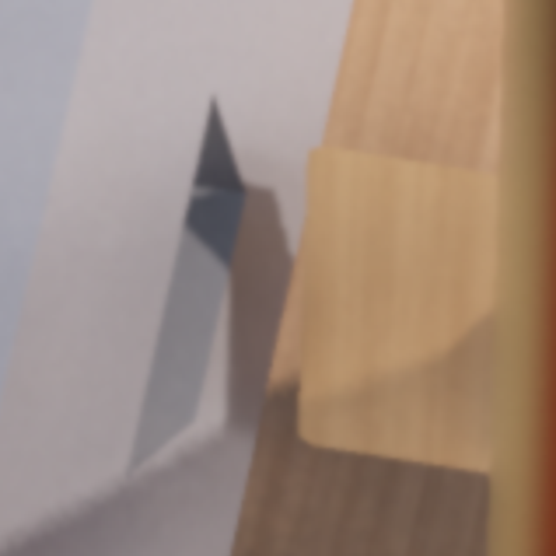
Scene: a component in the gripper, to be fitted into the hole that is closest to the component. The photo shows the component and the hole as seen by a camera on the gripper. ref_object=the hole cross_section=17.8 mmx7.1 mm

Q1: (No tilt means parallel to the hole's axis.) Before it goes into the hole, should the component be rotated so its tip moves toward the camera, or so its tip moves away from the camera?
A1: It should be rotated so its tip moves away from the camera.

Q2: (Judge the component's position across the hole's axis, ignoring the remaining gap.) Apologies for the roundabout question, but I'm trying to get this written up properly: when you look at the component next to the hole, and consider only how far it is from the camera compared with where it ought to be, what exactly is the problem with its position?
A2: It's too far from the camera

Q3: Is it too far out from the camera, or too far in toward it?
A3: Too far out from the camera, 4.8 mm.

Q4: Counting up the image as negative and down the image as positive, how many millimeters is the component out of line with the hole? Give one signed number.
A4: -2.0 mm
